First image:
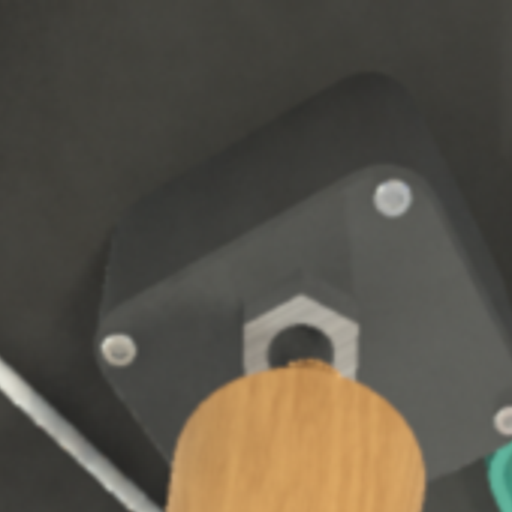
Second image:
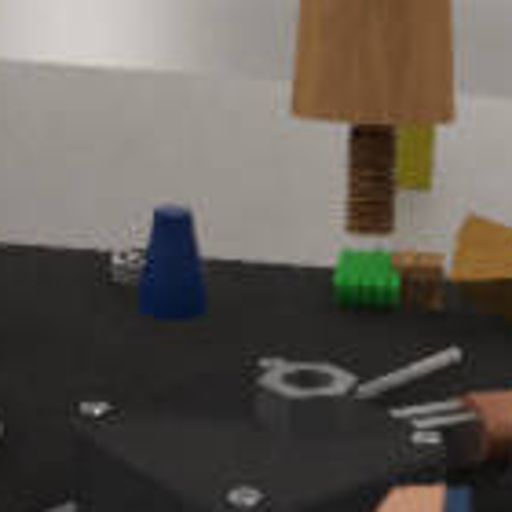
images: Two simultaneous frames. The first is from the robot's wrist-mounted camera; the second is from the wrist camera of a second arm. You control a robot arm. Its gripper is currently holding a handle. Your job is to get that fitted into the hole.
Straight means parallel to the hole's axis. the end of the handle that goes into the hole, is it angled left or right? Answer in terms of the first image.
right

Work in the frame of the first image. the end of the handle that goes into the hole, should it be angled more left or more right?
left

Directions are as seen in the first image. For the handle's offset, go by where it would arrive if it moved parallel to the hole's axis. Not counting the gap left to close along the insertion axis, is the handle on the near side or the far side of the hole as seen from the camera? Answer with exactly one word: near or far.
near

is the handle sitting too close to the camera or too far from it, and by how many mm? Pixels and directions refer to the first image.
too close to the camera, 10.5 mm
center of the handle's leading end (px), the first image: (310, 391)
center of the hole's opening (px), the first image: (300, 355)
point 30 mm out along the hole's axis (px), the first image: (305, 462)
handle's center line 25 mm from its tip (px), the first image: (295, 497)
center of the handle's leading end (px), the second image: (369, 232)
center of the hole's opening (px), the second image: (308, 379)
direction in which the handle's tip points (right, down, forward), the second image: [-0.05, 0.97, 0.26]
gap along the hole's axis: 29.6 mm
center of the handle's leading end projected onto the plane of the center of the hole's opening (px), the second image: (362, 378)
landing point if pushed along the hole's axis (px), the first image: (305, 290)
